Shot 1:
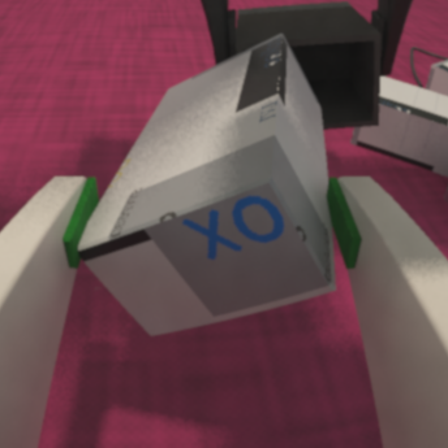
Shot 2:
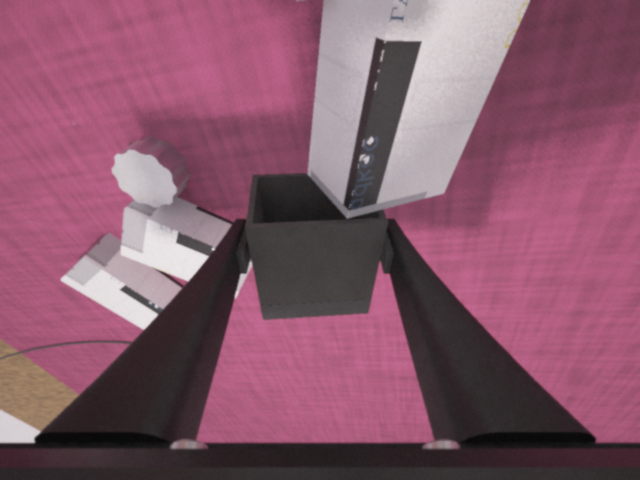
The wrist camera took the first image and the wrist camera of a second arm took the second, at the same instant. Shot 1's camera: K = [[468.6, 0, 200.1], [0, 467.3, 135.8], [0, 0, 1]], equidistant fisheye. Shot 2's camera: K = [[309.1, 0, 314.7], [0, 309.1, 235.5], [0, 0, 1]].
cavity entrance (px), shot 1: (311, 86)
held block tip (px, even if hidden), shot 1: (244, 96)
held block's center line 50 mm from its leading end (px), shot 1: (220, 193)
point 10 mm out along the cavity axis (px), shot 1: (315, 99)
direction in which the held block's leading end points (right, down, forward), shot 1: [0.18, -0.47, 0.86]
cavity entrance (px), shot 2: (314, 196)
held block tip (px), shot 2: (375, 185)
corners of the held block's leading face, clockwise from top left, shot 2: (309, 176), (395, 160), (440, 194), (347, 218)
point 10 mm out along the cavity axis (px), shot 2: (314, 169)
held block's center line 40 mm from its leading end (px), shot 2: (411, 48)
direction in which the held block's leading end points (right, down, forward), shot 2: [-0.10, 0.74, 0.66]
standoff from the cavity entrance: 3.2 mm
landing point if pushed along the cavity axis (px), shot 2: (373, 193)
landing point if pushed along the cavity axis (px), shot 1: (244, 92)

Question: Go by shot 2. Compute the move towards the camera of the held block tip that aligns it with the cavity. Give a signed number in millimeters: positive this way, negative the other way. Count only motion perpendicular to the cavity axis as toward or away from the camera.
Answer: 4.3

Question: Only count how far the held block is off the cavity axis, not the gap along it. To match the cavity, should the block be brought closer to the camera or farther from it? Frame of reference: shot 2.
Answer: Closer

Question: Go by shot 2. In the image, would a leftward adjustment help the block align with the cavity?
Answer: Yes

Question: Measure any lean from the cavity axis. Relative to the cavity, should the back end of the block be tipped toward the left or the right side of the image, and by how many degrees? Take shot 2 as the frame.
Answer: Toward the left side, 5.1 degrees

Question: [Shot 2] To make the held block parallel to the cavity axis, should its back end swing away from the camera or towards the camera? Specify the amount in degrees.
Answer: towards, 1.3°

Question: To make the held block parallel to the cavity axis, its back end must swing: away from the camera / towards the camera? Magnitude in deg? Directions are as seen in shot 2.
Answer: towards, 1.3°

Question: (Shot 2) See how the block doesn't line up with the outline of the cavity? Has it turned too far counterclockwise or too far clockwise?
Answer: counterclockwise

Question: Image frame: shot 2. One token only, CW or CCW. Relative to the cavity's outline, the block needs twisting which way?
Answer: CW

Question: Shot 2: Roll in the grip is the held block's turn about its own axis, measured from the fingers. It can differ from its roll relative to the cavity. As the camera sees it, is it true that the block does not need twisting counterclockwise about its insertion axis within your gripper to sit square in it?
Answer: Yes
